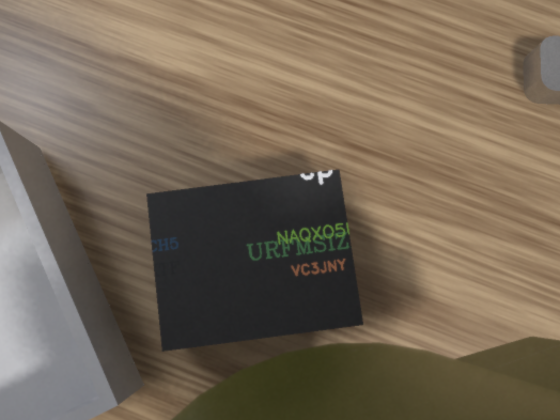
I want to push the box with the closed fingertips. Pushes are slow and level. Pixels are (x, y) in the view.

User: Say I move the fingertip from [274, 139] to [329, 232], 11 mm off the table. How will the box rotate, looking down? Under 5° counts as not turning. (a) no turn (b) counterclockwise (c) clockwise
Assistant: c
